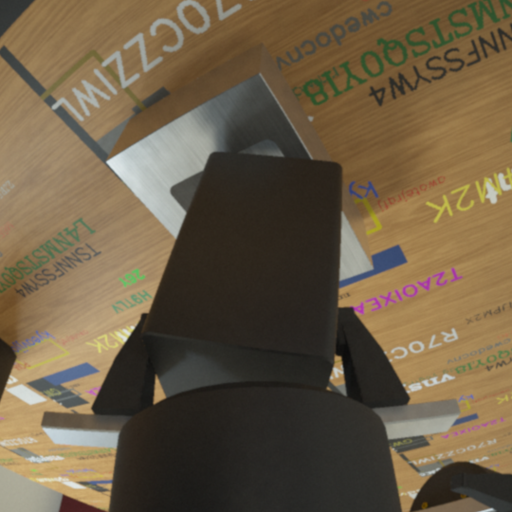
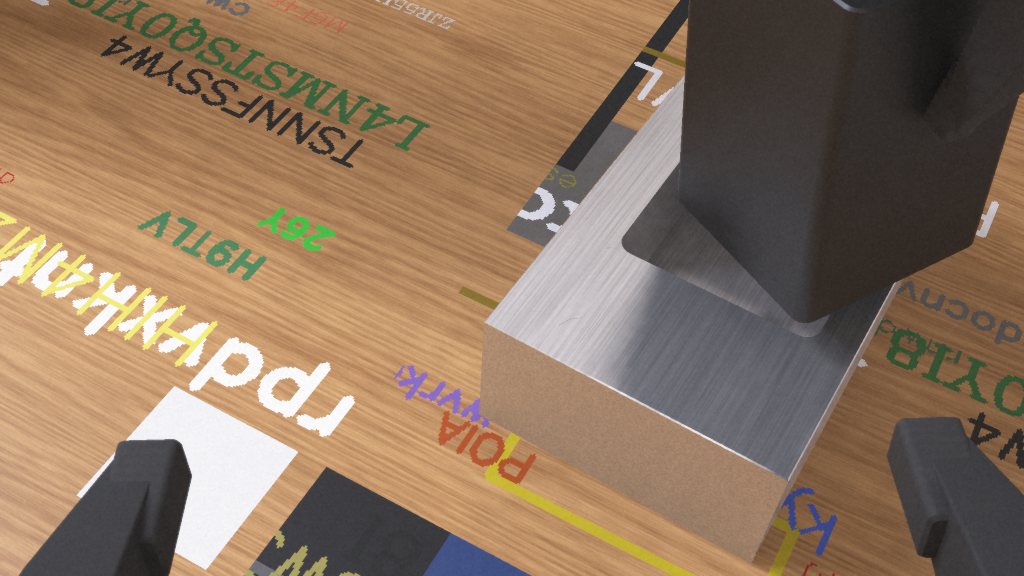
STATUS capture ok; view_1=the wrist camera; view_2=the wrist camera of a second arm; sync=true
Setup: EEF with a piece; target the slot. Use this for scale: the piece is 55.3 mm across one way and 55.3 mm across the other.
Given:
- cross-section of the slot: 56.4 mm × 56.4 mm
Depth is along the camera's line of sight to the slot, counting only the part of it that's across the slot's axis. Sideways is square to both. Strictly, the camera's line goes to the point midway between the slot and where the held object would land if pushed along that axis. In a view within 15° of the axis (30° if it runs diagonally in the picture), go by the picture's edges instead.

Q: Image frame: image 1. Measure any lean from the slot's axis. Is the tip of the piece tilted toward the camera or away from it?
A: toward

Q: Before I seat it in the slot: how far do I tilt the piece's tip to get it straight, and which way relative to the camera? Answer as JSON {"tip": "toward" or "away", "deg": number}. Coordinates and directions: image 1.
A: {"tip": "away", "deg": 4}

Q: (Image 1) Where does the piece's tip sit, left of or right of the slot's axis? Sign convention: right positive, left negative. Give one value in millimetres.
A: 12

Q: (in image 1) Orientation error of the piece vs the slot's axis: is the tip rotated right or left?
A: Right

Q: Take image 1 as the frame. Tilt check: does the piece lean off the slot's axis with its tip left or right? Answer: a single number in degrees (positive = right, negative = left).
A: 6

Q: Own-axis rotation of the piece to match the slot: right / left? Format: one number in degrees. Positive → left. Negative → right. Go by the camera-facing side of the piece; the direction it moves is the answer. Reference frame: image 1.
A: 30

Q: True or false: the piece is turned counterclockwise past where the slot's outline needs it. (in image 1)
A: False

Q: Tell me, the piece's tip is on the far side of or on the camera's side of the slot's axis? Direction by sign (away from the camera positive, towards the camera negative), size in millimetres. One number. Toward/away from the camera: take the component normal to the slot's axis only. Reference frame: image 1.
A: -10

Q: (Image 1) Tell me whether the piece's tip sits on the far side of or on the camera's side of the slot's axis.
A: Camera's side
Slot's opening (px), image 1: (248, 207)
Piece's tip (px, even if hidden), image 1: (273, 206)
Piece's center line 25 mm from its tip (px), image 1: (266, 246)
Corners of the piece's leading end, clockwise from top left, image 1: (209, 151), (342, 163), (328, 254), (218, 242)
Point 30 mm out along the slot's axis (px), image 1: (244, 251)
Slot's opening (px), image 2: (757, 225)
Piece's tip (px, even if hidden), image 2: (821, 218)
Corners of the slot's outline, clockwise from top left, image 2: (708, 123), (893, 204), (814, 342), (615, 246)
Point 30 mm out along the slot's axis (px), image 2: (782, 144)
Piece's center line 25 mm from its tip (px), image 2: (834, 144)
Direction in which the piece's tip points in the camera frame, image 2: [0.06, 0.67, 0.74]
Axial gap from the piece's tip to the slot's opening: 10 mm
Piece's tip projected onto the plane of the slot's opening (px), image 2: (811, 244)
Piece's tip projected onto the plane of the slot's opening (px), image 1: (274, 192)
